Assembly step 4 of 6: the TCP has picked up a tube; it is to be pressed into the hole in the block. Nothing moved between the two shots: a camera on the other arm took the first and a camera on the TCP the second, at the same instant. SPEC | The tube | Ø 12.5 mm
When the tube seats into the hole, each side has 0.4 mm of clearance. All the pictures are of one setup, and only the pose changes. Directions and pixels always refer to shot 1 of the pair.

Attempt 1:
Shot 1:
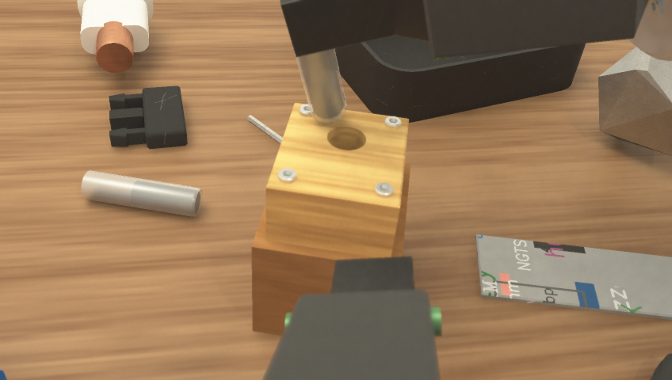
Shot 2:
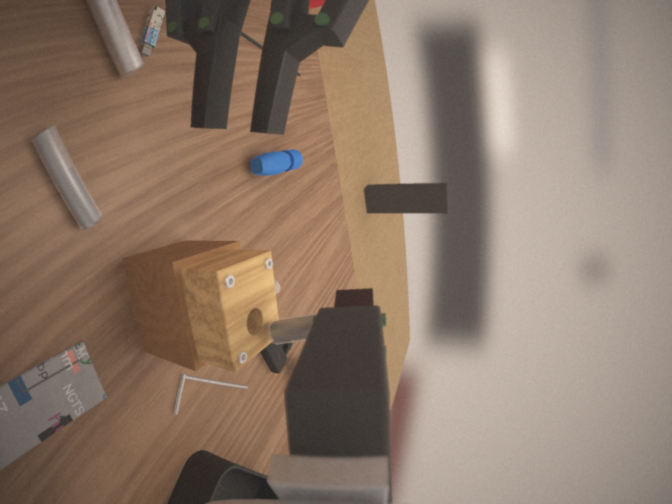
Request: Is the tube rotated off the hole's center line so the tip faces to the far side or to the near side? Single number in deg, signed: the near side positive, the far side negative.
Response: -10
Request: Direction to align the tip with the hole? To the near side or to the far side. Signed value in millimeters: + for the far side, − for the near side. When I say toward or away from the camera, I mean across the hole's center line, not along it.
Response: -8.9
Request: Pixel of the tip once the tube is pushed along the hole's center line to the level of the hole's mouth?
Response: (328, 120)
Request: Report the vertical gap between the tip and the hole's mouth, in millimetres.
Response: 4.4

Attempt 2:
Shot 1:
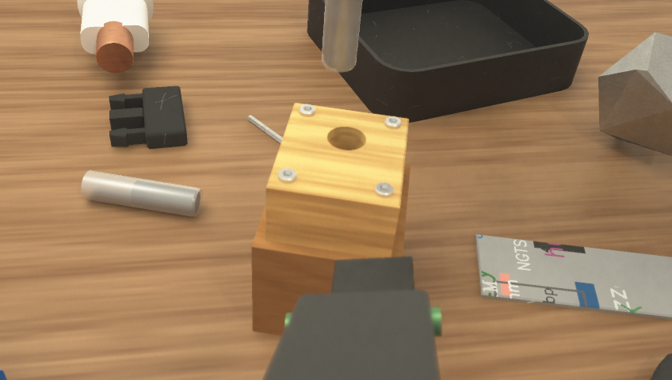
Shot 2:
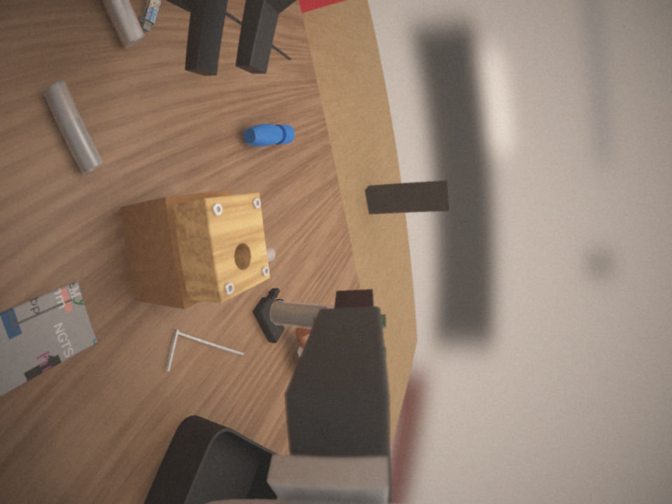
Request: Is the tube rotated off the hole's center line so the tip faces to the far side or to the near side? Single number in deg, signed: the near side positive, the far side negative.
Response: +1
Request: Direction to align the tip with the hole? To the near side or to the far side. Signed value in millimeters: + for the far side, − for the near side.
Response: -31.9
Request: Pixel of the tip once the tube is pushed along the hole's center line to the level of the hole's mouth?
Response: (336, 85)
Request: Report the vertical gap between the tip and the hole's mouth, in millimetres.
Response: 9.0

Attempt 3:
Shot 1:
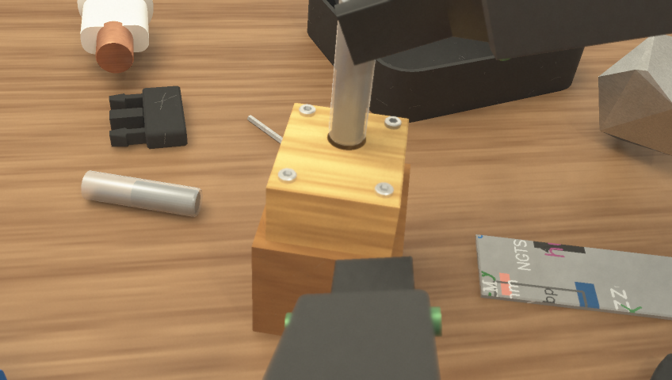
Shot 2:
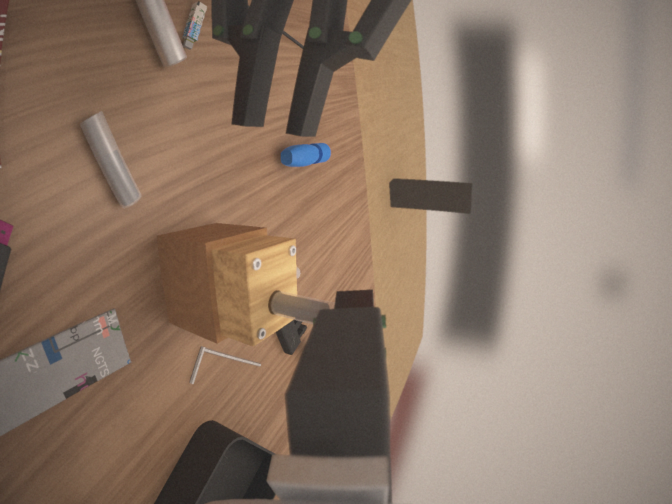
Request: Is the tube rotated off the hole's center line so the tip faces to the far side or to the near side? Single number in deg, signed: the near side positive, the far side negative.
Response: 0
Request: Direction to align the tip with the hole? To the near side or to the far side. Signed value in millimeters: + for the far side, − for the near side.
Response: 0.0
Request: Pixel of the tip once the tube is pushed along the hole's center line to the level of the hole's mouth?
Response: (346, 138)
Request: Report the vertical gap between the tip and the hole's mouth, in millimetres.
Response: 1.1

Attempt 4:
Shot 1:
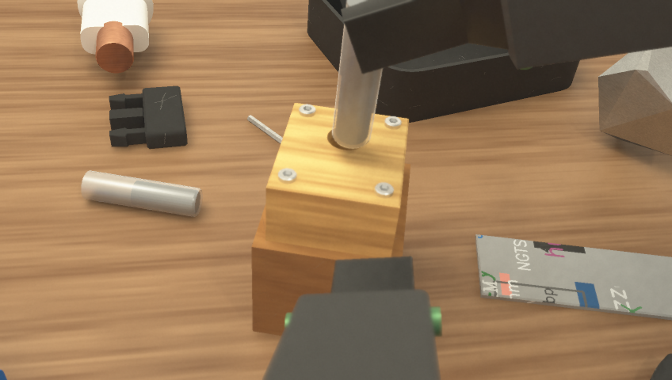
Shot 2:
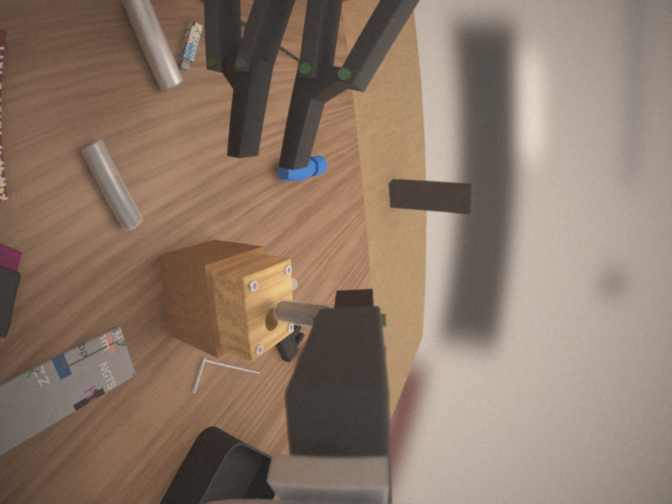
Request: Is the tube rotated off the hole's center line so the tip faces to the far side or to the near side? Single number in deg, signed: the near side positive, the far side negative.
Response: -7
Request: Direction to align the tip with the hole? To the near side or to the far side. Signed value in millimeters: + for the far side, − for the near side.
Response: +8.0
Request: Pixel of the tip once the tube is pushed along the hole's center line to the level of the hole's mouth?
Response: (349, 153)
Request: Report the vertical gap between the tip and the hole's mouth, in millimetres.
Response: 6.9

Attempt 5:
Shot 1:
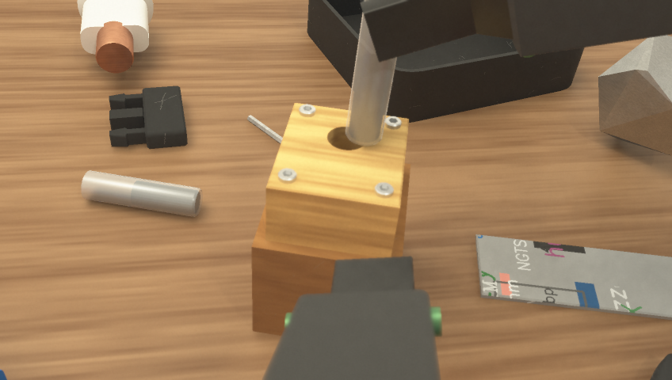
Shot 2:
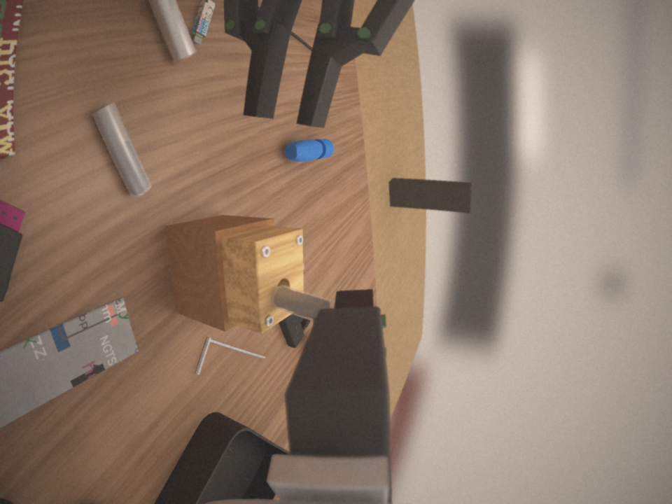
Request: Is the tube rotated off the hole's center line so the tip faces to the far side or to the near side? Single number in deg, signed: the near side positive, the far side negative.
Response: +4
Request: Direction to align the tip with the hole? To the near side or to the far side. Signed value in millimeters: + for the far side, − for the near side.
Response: -1.1
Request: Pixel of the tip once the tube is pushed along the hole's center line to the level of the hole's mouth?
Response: (363, 138)
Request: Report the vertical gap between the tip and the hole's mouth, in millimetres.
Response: 0.6

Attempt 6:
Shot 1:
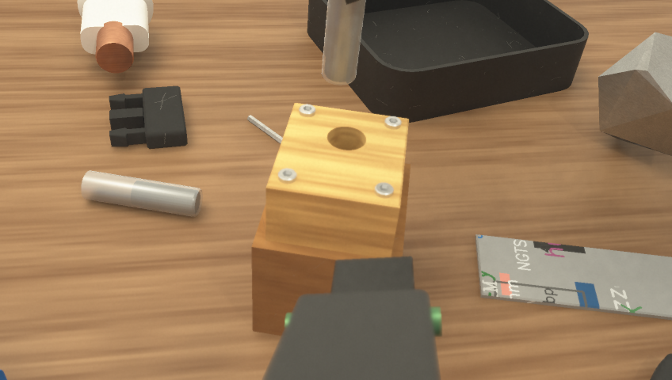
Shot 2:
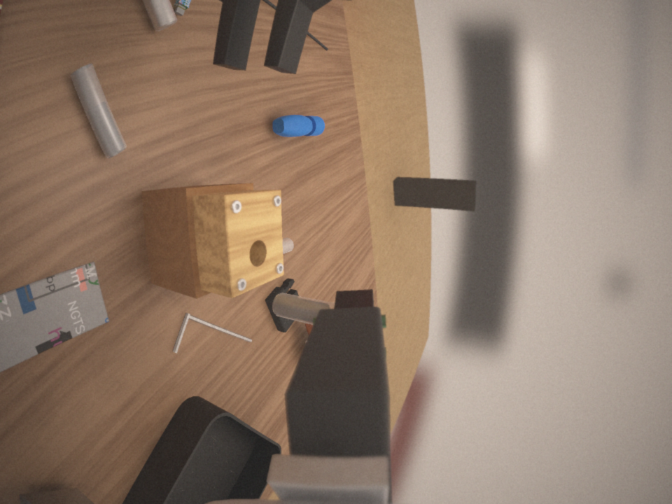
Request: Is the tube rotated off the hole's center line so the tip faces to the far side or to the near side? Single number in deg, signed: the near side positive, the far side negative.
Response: -1
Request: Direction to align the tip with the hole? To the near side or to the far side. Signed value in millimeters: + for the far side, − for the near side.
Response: -28.9
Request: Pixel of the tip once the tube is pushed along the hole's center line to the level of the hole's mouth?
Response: (337, 90)
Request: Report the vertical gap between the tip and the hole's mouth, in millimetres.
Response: 5.8
